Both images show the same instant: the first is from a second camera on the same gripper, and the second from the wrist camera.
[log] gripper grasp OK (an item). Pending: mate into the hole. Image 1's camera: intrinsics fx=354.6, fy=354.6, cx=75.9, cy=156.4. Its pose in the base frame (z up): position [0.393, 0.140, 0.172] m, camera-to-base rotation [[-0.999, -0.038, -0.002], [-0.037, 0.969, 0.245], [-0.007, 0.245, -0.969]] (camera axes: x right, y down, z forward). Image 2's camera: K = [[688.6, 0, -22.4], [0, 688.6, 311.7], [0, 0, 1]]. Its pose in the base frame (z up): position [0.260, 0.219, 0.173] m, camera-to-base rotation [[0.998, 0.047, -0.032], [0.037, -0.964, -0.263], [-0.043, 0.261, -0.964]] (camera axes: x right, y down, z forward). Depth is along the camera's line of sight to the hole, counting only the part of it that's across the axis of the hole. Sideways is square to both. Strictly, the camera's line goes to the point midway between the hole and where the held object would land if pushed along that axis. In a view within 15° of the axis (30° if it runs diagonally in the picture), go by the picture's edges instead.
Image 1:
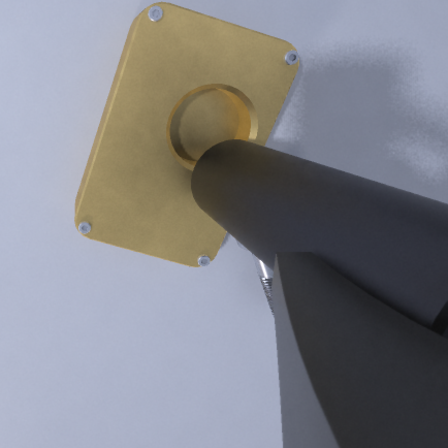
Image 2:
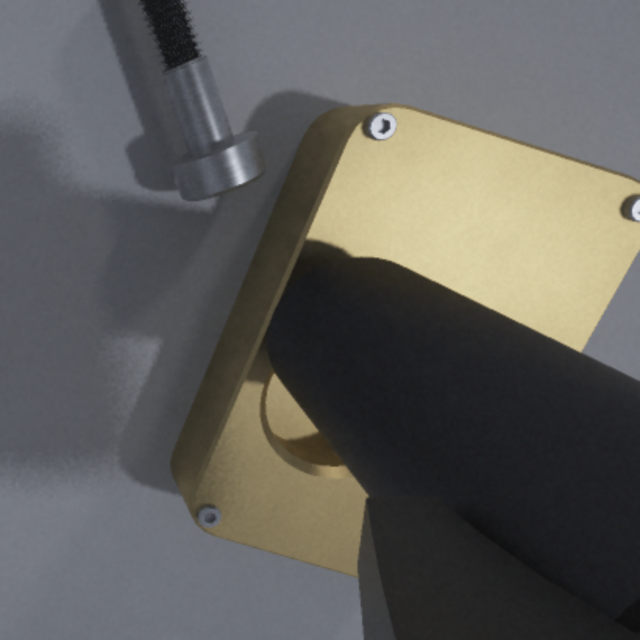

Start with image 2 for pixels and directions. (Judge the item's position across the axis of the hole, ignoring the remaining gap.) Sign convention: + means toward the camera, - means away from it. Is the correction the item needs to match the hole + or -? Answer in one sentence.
The correction is -.
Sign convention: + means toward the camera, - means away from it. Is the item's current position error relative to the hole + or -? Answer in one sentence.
The error is +.
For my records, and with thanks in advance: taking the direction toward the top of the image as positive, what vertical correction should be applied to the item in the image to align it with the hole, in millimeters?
-11.8 mm
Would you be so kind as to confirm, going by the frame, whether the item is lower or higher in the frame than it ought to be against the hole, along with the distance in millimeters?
Higher, 11.8 mm
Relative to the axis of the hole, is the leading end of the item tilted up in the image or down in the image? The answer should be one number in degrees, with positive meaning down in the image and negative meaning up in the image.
-4
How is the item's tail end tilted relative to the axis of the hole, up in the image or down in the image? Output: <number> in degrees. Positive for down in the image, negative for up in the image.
4
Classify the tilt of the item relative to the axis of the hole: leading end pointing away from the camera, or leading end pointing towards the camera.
away
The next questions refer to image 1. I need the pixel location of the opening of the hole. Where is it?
(211, 130)
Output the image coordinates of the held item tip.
(231, 180)
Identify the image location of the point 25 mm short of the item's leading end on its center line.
(269, 201)
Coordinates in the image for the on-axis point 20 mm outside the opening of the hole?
(232, 139)
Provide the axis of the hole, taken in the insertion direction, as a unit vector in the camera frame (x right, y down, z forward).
[0.01, -0.25, 0.97]
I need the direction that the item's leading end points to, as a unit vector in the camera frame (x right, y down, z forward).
[-0.07, -0.21, 0.97]
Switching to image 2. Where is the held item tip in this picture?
(352, 336)
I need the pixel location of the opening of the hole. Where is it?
(345, 402)
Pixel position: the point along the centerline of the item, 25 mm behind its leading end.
(411, 384)
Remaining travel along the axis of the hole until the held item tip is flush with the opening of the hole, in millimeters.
9.8 mm
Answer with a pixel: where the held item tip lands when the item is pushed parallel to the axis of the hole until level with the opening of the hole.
(330, 322)
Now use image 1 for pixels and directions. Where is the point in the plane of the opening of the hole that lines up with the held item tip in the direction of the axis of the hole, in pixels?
(221, 173)
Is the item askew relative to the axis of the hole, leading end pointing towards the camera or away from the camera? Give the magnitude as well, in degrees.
3 degrees towards
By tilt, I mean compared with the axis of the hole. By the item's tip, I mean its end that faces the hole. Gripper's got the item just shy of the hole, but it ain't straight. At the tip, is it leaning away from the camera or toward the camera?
Toward
